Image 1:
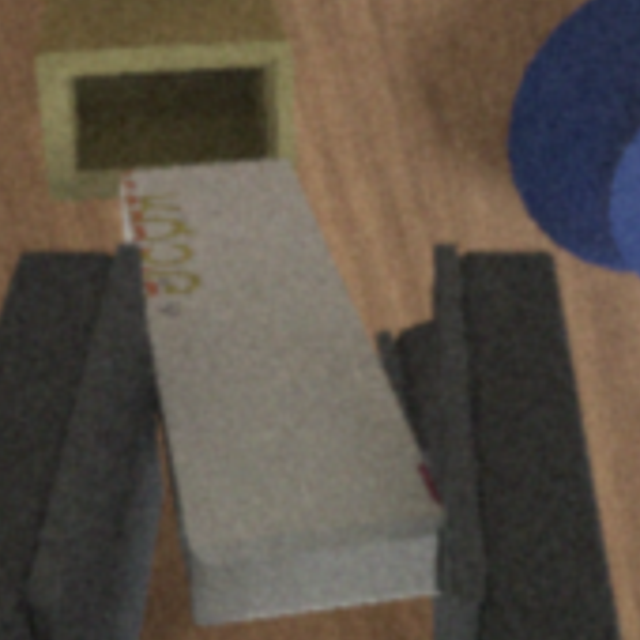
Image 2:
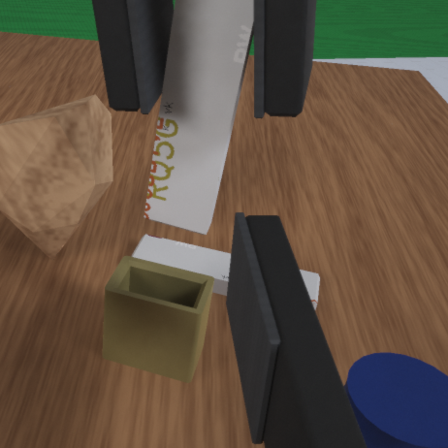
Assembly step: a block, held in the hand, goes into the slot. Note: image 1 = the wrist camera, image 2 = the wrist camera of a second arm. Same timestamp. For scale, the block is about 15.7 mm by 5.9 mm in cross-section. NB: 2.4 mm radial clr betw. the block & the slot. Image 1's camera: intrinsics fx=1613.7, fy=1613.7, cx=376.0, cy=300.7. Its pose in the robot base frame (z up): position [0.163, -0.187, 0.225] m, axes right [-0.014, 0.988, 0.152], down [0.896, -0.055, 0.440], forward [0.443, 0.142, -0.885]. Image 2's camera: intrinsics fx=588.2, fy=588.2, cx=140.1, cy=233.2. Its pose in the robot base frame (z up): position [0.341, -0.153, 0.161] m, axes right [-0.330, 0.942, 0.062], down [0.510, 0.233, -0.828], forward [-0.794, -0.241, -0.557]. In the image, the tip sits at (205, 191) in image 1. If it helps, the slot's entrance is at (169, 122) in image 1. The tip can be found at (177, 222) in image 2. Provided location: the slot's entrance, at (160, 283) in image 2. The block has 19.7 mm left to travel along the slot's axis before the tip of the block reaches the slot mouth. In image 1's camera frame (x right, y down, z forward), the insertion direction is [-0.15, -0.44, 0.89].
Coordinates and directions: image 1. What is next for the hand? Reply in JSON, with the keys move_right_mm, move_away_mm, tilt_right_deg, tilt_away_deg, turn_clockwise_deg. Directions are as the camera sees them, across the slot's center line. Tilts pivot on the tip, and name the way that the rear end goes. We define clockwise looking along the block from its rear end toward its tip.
{"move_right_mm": -2.6, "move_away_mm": -0.1, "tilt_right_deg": -3, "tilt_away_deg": 0, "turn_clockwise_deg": 0}
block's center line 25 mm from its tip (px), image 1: (240, 307)
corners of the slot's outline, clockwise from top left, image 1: (65, 78), (265, 68), (269, 164), (74, 176)
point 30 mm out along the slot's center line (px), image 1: (182, 238)
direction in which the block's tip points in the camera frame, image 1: [-0.21, -0.44, 0.88]
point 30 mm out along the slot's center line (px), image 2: (170, 184)
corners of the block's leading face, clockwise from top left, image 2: (152, 211), (206, 226), (202, 234), (148, 219)
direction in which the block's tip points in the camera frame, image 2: [-0.12, 0.81, 0.57]
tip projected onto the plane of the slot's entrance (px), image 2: (170, 285)
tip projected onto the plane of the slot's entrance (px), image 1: (194, 120)

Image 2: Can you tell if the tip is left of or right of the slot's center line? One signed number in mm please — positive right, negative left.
2.6

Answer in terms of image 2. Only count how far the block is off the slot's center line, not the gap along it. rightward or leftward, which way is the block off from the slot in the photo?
rightward
